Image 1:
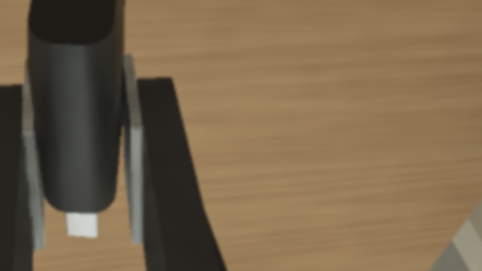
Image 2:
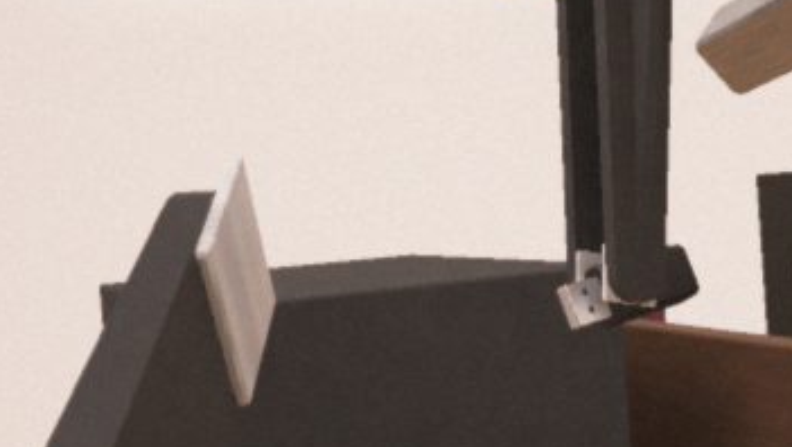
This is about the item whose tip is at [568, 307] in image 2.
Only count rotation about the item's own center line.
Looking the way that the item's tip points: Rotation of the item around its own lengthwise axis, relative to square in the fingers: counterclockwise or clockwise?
Clockwise
